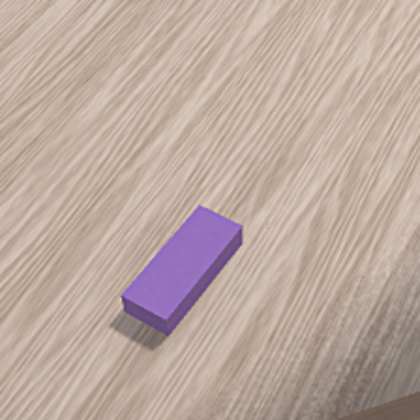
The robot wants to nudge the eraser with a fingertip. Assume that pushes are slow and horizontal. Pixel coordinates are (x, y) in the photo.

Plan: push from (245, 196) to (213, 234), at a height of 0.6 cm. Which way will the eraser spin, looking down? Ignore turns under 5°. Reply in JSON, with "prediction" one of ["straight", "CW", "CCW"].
{"prediction": "straight"}
